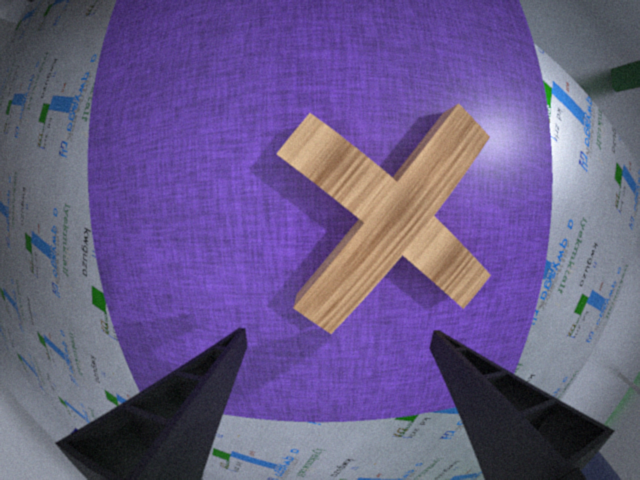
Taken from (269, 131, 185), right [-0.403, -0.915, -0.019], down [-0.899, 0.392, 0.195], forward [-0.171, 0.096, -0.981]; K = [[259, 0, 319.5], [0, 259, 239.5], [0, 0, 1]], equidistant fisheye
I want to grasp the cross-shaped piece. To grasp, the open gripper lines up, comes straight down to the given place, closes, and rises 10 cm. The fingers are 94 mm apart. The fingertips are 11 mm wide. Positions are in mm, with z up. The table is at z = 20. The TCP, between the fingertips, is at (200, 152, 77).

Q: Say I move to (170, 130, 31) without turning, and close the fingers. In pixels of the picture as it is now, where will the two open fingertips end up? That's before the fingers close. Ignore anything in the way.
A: (315, 326) and (444, 323)

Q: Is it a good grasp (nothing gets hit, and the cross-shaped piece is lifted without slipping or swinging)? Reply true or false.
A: false

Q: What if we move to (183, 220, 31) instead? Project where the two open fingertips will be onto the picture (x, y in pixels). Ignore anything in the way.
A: (201, 345) and (323, 357)

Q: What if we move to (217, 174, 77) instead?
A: (196, 321) and (382, 332)

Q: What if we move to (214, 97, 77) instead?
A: (338, 272) and (511, 271)

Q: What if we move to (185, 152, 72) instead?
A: (262, 353) and (433, 353)

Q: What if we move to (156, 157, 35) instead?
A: (287, 356) and (417, 355)

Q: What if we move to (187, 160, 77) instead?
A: (246, 360) and (422, 362)

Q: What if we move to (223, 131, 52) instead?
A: (271, 268) and (438, 271)

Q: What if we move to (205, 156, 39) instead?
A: (255, 300) and (403, 303)
